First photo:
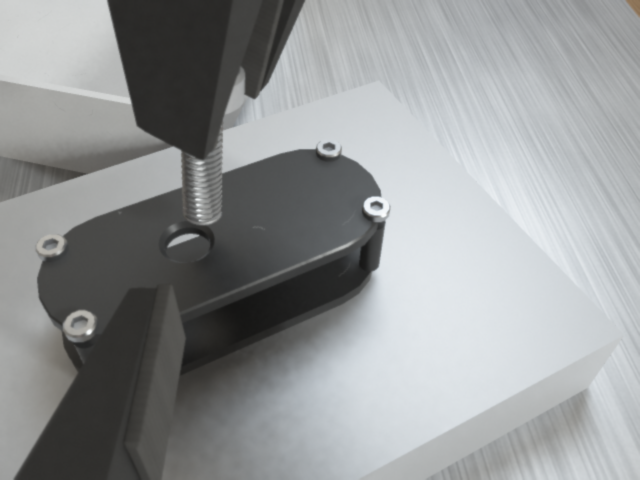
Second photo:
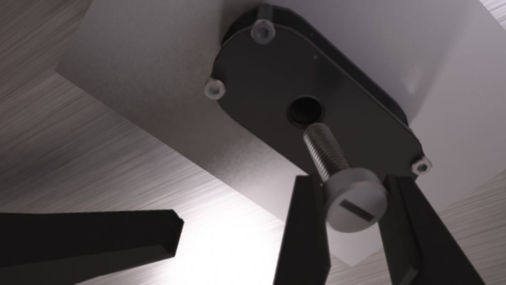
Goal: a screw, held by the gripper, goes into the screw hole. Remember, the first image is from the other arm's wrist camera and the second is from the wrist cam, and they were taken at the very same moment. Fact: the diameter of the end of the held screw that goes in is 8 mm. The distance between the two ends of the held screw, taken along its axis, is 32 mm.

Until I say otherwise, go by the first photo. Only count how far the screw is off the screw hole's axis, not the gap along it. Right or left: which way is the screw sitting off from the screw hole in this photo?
right

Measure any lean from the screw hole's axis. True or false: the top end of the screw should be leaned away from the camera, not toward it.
False

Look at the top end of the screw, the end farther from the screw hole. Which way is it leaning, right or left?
Right
